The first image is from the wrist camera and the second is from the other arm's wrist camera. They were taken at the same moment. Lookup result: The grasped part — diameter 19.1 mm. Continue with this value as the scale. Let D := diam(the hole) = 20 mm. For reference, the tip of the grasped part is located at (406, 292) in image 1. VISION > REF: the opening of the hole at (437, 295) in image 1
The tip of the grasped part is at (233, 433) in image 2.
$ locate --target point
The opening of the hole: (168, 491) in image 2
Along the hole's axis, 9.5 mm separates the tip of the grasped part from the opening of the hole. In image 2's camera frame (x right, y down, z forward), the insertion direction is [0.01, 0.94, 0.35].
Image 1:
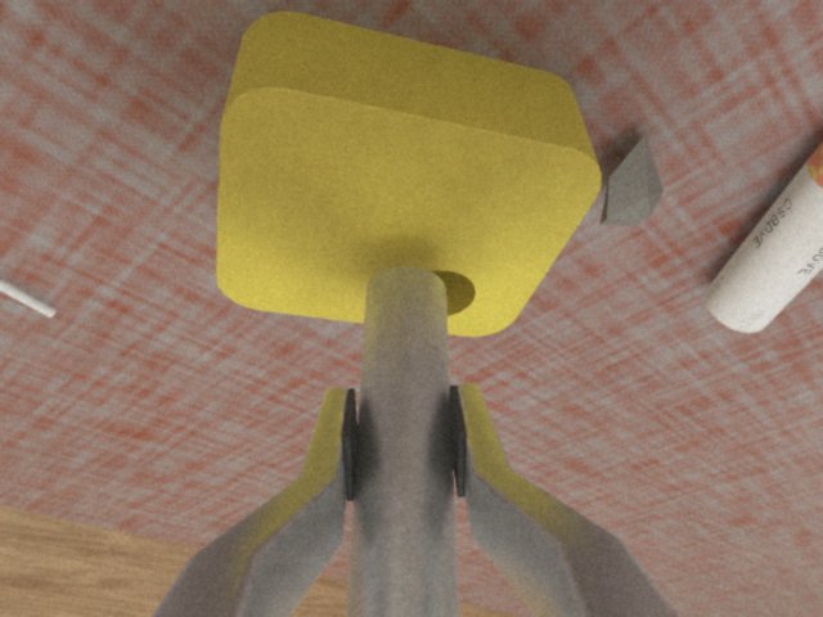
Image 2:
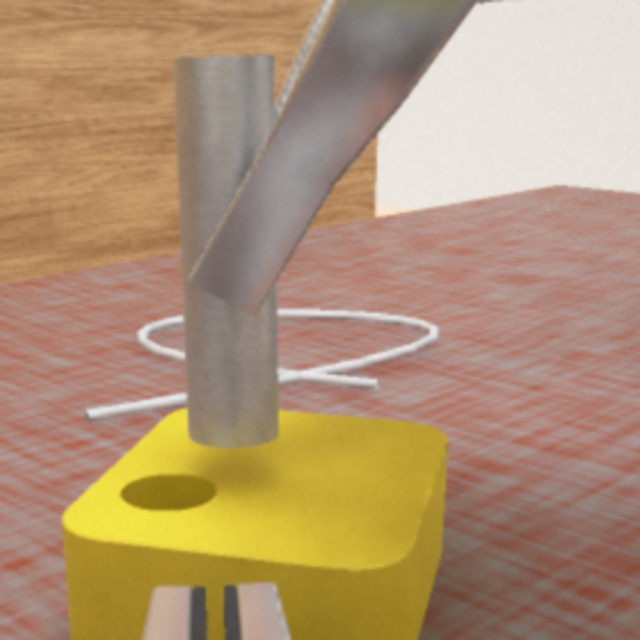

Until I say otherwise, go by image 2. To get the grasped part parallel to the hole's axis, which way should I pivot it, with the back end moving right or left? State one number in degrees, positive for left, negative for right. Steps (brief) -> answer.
Tip at (233, 433)
50 mm back along its center line: (227, 189)
If it were straight, that would be at (230, 190)
The difference has a component of 3.0 px left
At about 5.14 px/mm, that's 3.0 / 5.14 = 0.6 mm
Its back end leans asin(0.6 / 50) = 1° that way, so its tip points right
=> -1

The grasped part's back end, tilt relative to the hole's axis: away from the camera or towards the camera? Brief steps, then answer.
If it were straight, the grasped part would be seen about 70° from end-on
It's seen about 72° from end-on
Its back end leans 72 - 70 = 2° away from the camera, so its tip points towards the camera
=> Away

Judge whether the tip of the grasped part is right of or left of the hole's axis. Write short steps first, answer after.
Tip at (233, 433), hole at (168, 491)
Gap along the axis ≈ 9.5 mm
Pushed straight in, it lands at (234, 475)
Its miss has a component of 65.7 px right
Scale that way ≈ 4.79 px/mm
Offset = 65.7 / 4.79 = 13.7 mm
=> Right

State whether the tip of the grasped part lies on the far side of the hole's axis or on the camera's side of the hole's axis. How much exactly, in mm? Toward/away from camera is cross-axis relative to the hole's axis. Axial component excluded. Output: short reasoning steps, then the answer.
Image 2: tip at (233, 433), hole at (168, 491)
Image 1: tip at (406, 292), hole at (437, 295)
Let g be the gap along the axis, d the offset away from image 2's camera, and s the offset to the right in image 2
s ≈ 13.7 mm
In image 2 it looks 11.6 mm out along the axis: 0.92 g + 0.39 d - 0.01 s = 11.6
In image 1 it looks -7.5 mm across the axis (right is positive): -1.0 d + 0.02 s = -7.5
Solving: g = 9.5 mm, d = 7.8 mm
=> Far side, 7.8 mm
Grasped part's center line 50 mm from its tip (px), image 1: (403, 500)
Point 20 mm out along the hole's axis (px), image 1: (443, 358)
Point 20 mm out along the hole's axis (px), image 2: (165, 399)
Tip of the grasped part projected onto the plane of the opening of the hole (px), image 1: (404, 262)

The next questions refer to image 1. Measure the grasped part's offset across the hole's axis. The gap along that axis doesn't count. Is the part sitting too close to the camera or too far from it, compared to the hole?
Too close

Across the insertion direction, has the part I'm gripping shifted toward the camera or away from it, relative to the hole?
It has shifted toward the camera.
